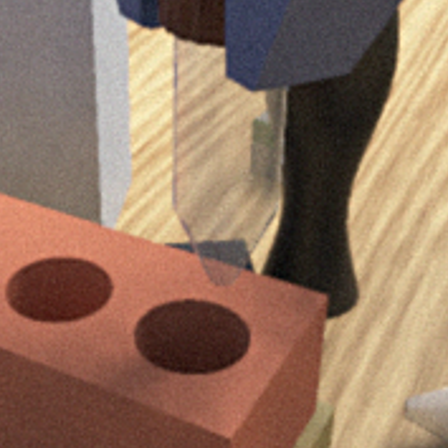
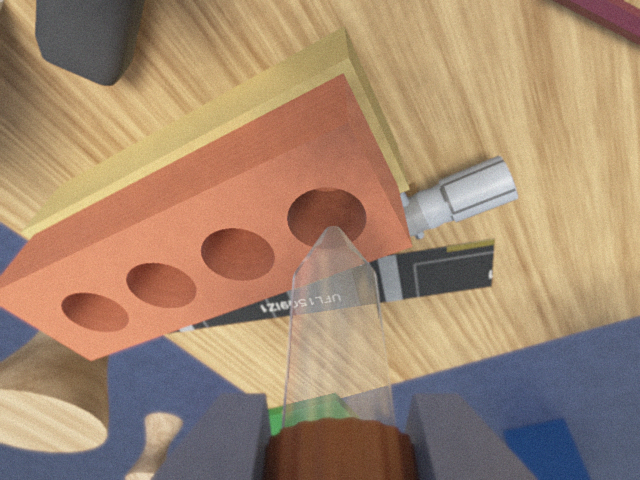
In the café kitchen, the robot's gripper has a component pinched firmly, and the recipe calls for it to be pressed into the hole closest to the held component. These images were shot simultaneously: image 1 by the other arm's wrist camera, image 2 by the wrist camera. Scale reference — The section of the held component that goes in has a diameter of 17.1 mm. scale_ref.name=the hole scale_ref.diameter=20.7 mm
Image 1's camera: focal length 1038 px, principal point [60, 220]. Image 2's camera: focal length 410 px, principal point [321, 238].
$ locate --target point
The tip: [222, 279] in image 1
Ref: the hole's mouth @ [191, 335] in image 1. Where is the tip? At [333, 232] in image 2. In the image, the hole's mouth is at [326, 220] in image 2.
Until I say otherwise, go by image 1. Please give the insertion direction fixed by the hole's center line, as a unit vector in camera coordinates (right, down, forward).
[0.06, 0.83, 0.55]
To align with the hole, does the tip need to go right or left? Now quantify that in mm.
5 mm left
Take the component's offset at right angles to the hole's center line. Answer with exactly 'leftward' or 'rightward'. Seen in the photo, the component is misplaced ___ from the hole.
rightward
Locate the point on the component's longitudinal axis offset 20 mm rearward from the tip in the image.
[226, 179]
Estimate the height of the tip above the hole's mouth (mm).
11
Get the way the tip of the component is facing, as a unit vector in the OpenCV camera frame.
[0.06, 0.83, 0.55]
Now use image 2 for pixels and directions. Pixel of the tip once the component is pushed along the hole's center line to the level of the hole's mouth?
[332, 203]
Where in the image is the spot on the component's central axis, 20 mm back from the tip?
[335, 300]
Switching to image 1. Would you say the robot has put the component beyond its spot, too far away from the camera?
Yes
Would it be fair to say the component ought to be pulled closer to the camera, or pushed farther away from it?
pulled
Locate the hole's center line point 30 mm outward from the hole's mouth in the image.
[194, 191]
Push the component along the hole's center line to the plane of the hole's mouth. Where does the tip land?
[220, 328]
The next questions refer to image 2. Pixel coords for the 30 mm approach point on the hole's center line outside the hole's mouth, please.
[327, 313]
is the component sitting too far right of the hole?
yes
